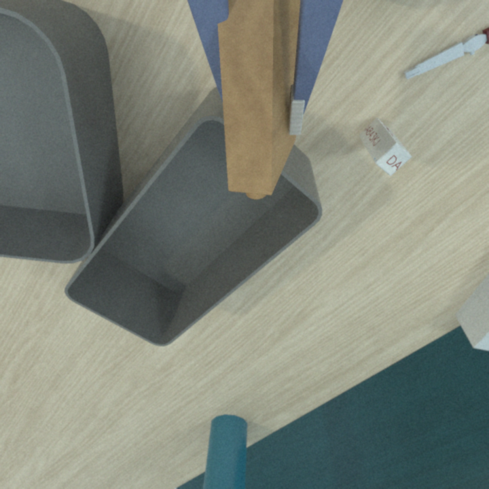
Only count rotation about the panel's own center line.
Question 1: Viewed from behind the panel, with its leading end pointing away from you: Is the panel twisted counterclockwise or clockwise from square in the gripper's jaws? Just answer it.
Clockwise
